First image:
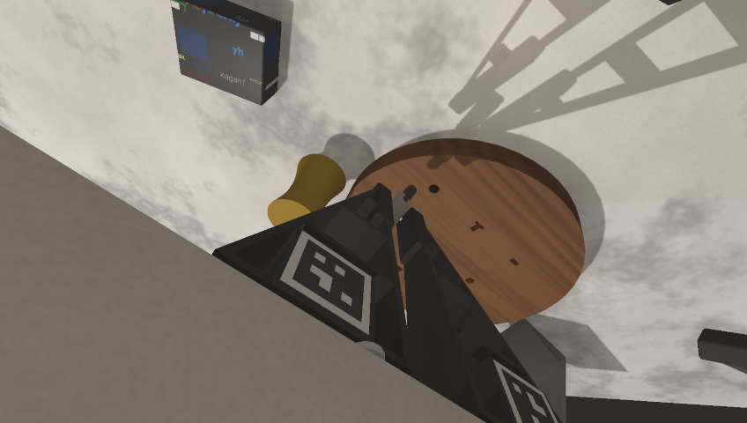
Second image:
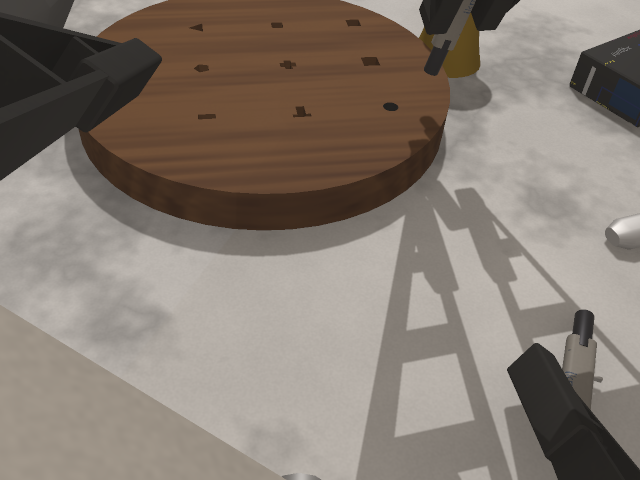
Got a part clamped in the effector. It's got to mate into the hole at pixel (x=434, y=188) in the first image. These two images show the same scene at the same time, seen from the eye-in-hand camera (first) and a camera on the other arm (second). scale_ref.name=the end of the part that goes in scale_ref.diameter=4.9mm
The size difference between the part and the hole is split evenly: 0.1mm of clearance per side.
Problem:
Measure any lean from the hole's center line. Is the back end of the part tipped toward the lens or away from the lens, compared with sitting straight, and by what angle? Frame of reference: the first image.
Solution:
Toward the lens, 7.1°
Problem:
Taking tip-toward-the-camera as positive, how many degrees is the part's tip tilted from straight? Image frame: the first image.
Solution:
-7.1 degrees
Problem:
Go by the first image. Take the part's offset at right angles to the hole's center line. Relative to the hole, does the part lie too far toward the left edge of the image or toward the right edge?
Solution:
It lies too far toward the left edge.
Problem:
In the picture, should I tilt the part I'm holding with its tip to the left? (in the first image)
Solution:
Yes
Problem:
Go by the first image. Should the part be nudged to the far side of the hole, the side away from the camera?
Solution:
Yes
